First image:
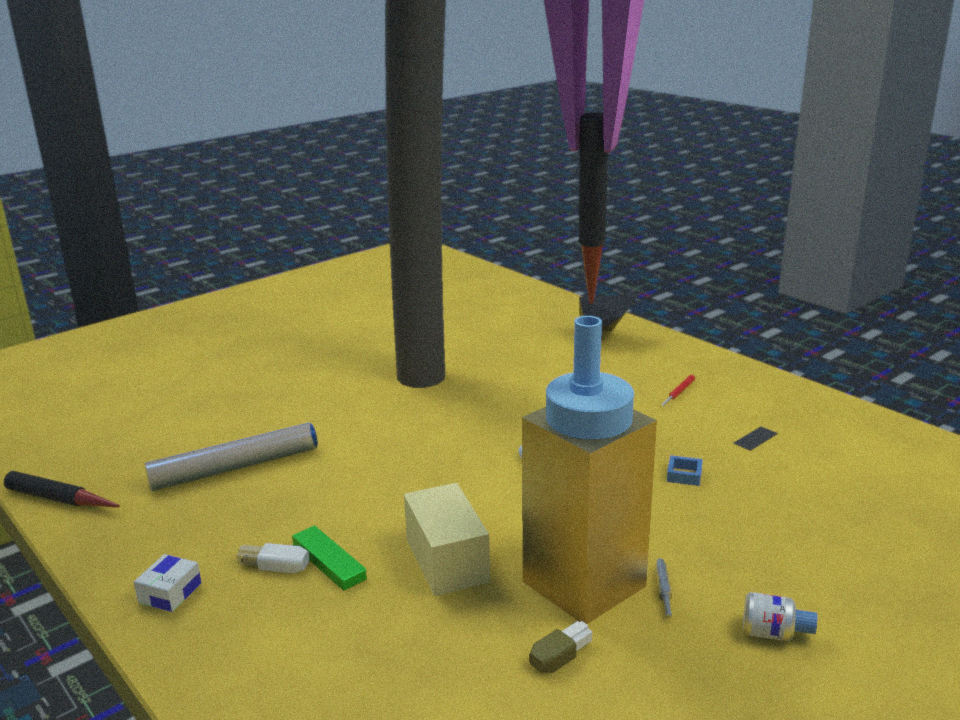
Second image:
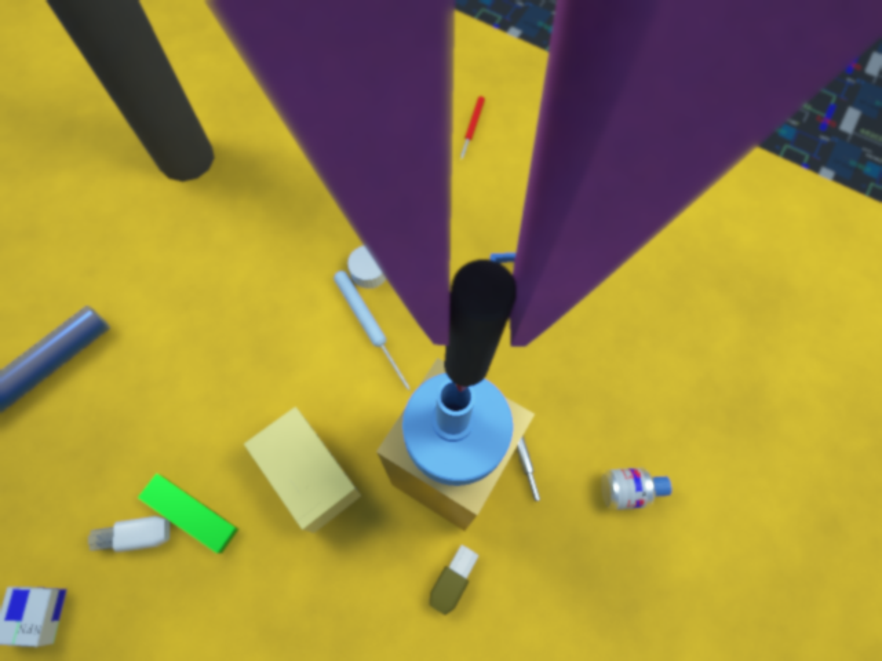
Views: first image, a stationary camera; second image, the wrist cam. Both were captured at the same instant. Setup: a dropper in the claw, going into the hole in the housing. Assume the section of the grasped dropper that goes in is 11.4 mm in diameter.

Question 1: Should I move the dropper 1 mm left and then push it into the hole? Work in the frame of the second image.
Not yet. Swing the dropper's upper end 4° to the far side, pivoting on its tip. Then make that move, and slide it straight in.
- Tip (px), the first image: [591, 302]
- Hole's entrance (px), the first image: [588, 321]
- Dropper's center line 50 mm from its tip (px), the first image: [592, 214]
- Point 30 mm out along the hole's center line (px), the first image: [589, 269]
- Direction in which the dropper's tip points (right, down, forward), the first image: [0.04, 0.87, 0.49]
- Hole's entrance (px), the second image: [455, 396]
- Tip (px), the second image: [460, 388]
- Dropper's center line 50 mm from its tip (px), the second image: [469, 352]
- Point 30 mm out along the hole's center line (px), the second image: [459, 372]
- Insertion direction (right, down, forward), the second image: [-0.01, 0.37, 0.93]
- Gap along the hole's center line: 11 mm
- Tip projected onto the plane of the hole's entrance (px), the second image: [459, 396]
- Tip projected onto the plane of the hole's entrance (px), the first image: [590, 321]
